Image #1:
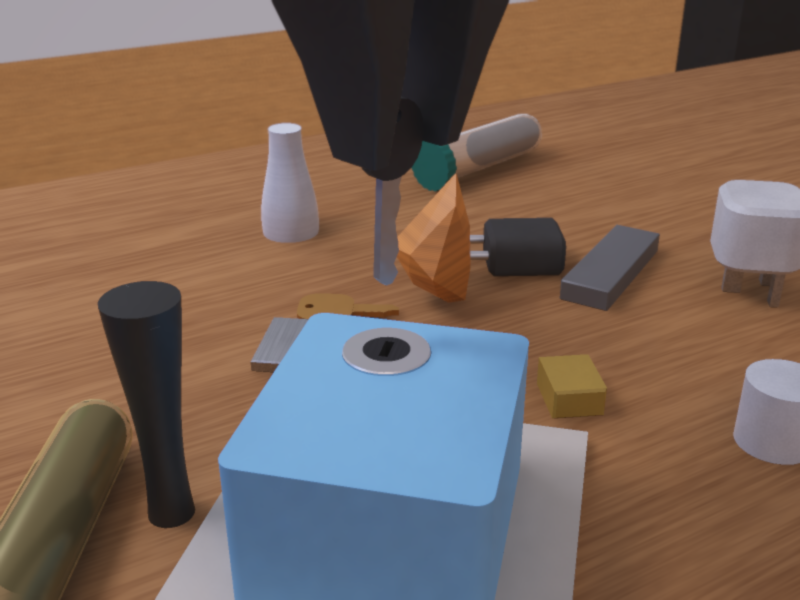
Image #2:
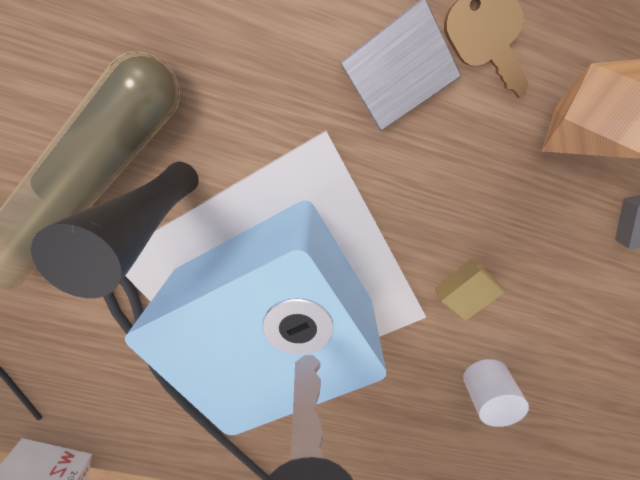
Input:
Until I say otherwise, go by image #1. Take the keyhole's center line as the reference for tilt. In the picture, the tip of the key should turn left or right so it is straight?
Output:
right

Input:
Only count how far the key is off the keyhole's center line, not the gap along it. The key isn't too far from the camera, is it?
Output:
Yes, it is.

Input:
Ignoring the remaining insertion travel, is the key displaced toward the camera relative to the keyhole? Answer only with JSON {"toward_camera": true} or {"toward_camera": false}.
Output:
{"toward_camera": false}

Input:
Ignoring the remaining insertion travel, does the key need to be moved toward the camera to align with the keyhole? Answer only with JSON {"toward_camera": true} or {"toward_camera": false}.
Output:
{"toward_camera": true}

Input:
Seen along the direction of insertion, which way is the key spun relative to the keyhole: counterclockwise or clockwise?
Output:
It's spun clockwise.
